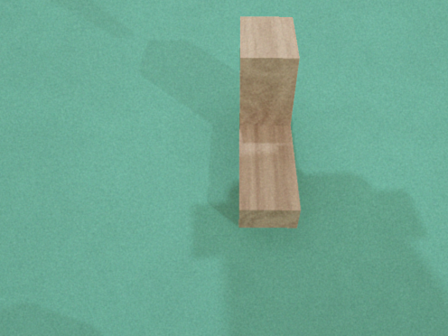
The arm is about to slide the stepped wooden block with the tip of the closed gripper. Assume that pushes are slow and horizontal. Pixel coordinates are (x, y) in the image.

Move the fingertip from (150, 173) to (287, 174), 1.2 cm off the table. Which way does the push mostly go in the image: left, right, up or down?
right

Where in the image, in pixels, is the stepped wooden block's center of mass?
(265, 106)

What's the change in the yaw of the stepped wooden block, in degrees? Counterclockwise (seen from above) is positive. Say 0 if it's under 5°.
31
